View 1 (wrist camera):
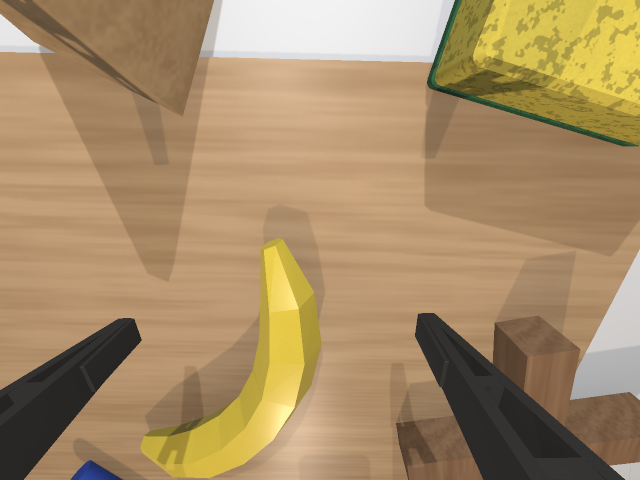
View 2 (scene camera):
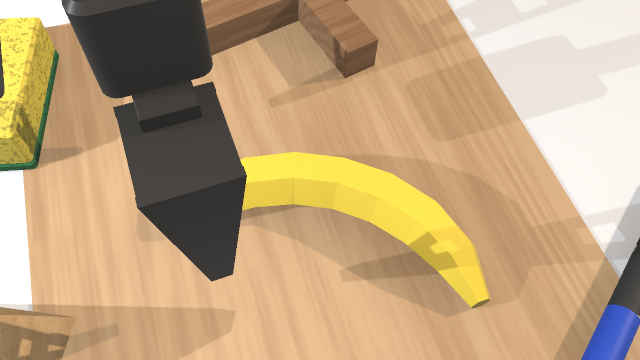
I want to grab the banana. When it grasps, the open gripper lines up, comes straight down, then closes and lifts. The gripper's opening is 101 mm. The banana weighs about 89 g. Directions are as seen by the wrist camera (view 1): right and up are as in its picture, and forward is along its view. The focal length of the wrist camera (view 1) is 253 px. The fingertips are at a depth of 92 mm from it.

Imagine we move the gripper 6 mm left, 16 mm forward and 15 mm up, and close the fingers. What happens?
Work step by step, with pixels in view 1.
Open fingertips: (151, 280) and (386, 275)
Their height above the table: 15 mm
Way in: clear.
The fingers overlap it by 3 mm from their tips.
They meet a corner or a slope.
That's too steep for friction to hold.
Answer: It slips out of the fingers as they lift.
